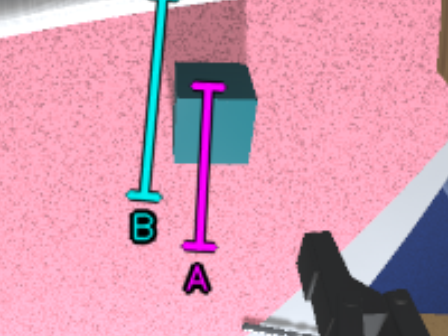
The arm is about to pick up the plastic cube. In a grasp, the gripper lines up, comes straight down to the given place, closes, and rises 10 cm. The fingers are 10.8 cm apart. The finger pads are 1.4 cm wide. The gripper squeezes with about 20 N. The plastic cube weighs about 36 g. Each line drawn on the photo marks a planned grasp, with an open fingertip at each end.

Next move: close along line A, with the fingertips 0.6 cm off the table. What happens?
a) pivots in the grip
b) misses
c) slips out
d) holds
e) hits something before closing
e
